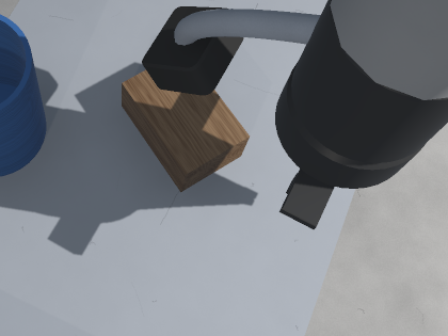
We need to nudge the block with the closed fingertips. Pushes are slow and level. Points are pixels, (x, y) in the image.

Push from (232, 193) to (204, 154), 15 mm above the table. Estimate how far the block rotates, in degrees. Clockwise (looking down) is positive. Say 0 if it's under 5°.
0
